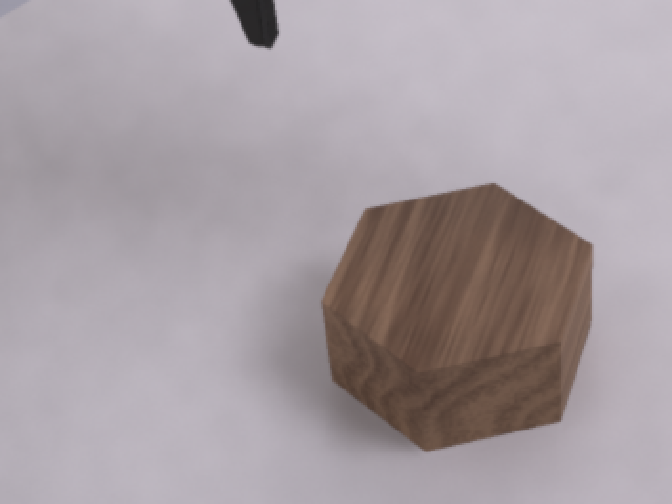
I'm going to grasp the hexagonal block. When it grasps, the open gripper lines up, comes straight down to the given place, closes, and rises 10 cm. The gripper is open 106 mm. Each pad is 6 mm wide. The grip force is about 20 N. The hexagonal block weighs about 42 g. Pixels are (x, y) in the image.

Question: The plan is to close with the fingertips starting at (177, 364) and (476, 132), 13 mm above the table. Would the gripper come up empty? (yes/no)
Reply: yes
